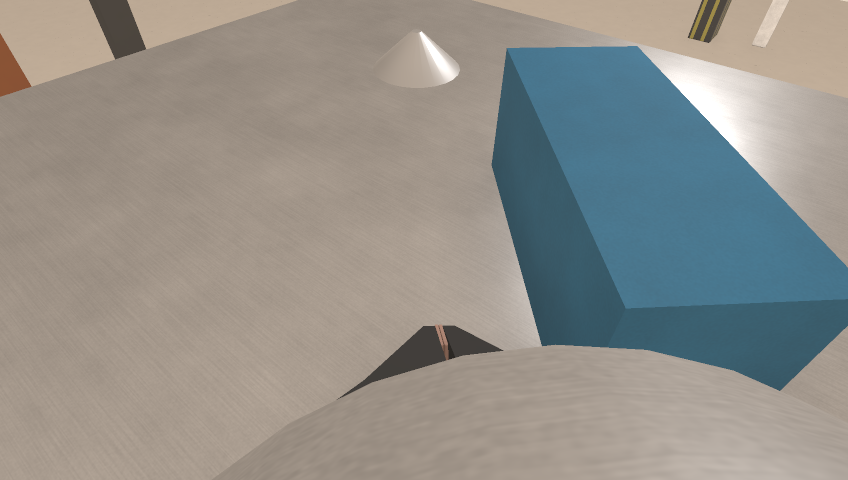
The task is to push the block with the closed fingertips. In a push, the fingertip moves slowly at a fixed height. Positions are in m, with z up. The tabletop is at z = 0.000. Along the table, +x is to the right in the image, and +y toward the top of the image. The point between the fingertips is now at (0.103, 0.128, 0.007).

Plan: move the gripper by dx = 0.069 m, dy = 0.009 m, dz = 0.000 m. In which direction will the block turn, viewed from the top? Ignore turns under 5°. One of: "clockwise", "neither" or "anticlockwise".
anticlockwise

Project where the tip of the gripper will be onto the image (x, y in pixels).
(638, 324)

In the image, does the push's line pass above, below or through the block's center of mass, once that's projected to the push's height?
Below it

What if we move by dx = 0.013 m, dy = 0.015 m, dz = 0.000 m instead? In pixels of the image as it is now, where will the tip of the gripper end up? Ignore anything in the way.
(475, 309)

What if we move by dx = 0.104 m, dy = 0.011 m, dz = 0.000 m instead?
(735, 321)

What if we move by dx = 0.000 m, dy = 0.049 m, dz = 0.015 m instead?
(437, 214)
